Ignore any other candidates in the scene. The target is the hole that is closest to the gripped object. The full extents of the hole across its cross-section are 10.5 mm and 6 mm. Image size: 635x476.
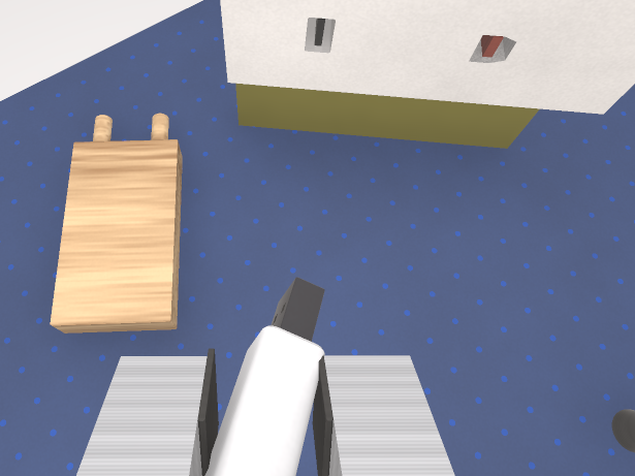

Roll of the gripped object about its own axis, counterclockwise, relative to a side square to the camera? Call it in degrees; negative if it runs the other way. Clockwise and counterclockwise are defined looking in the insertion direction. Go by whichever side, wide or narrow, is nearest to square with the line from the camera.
-12
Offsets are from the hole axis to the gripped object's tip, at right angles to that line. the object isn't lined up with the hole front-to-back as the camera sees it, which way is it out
back, away from the camera
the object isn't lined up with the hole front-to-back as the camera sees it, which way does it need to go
forward, toward the camera
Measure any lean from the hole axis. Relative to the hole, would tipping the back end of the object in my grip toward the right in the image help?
Yes
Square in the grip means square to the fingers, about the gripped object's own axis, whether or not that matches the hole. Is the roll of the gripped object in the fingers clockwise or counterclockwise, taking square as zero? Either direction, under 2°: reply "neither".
Clockwise
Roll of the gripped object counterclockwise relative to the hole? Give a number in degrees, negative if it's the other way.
-14
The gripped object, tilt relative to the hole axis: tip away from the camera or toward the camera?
Away
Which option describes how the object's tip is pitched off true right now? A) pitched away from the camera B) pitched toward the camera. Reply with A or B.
A
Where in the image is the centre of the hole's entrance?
(319, 35)
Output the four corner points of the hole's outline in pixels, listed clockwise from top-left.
(308, 17), (335, 19), (330, 53), (304, 51)
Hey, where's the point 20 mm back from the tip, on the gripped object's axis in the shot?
(270, 397)
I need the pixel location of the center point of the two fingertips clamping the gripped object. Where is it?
(265, 387)
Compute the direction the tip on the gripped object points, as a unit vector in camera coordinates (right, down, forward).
[0.28, -0.71, 0.65]
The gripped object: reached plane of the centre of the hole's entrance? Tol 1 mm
No
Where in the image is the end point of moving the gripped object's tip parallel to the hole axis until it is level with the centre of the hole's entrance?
(319, 42)
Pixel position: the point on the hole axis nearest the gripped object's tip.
(301, 292)
